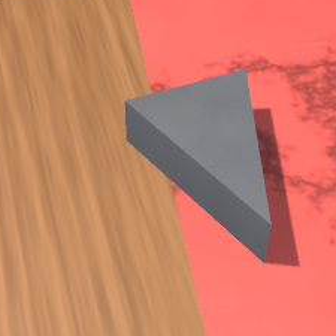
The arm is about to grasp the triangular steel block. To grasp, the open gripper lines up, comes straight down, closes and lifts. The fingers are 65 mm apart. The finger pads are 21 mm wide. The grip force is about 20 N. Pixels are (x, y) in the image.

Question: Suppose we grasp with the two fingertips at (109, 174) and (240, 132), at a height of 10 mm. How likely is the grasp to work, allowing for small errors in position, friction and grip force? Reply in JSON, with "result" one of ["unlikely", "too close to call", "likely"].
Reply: {"result": "unlikely"}
